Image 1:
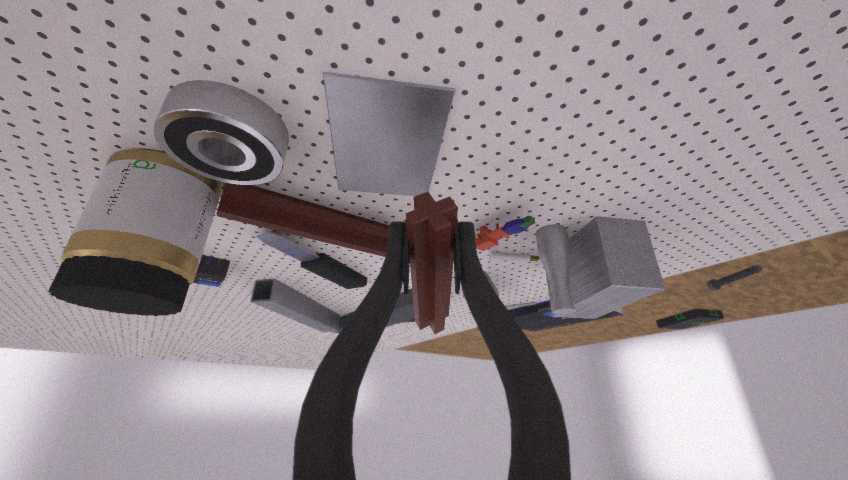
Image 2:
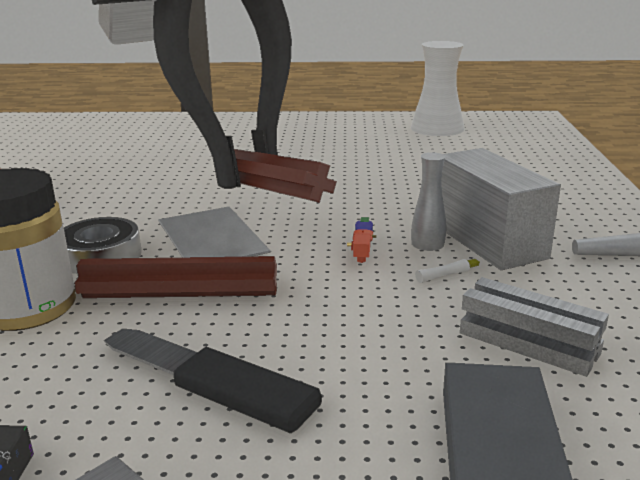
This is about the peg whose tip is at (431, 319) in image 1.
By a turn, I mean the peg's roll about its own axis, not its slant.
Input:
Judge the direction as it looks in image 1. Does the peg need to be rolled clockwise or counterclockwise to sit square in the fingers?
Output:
clockwise
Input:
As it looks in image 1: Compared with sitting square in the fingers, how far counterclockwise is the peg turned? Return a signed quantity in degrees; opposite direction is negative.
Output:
27
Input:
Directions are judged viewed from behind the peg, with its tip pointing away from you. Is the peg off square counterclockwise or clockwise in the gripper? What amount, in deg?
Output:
counterclockwise, 27 degrees
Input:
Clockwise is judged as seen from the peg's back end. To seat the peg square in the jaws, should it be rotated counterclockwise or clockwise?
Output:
clockwise
